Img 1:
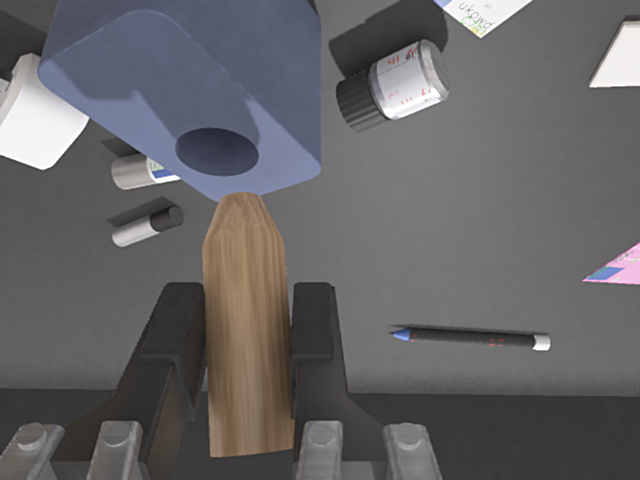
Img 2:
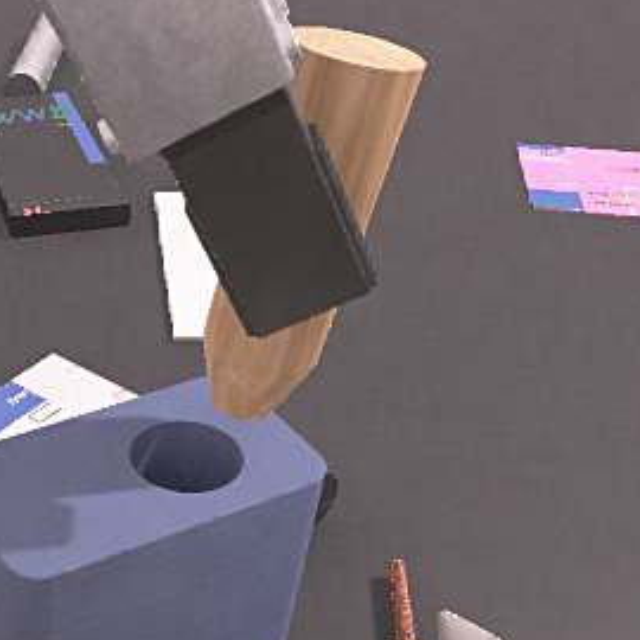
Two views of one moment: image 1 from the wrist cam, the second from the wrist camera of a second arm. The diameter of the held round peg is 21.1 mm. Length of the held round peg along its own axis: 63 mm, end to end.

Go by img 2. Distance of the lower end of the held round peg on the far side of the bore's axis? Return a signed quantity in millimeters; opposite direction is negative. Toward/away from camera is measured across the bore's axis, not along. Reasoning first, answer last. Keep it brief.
Img 2: tip at (240, 404), bore at (186, 455)
Img 1: tip at (240, 200), bore at (217, 153)
Let g be the gap along the axis, d the offset away from img 2's camera, and s the offset to the right in img 2
s ≈ 8.7 mm
In img 2 it looks 10.5 mm out along the axis: 0.78 g + 0.63 d - 0.02 s = 10.5
In img 1 it looks 7.3 mm across the axis (right is positive): 1.0 d + 0.09 s = 7.3
Solving: g = 8.4 mm, d = 6.5 mm
Final answer: 6.5
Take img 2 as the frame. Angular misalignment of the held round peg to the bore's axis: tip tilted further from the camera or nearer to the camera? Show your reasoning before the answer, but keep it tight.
If it were straight, the held round peg would be seen about 54° from end-on
It's seen about 62° from end-on
Its back end leans 62 - 54 = 8° further from the camera, so its tip points nearer to the camera
Final answer: nearer
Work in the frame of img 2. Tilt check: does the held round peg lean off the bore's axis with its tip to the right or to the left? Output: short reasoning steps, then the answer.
Tip at (240, 404)
50 mm back along its center line: (327, 136)
If it were straight, that would be at (281, 143)
The difference has a component of 46.4 px to the right
At about 6.53 px/mm, that's 46.4 / 6.53 = 7.1 mm
Its back end leans asin(7.1 / 50) = 8° that way, so its tip points to the left
Final answer: left
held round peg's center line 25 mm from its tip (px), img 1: (246, 291)
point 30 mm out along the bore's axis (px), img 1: (206, 258)
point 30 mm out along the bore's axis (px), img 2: (202, 318)
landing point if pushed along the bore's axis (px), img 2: (234, 440)
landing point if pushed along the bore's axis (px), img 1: (242, 173)
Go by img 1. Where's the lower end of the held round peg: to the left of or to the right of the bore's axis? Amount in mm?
7.1 mm right
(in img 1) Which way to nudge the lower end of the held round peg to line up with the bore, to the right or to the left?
left
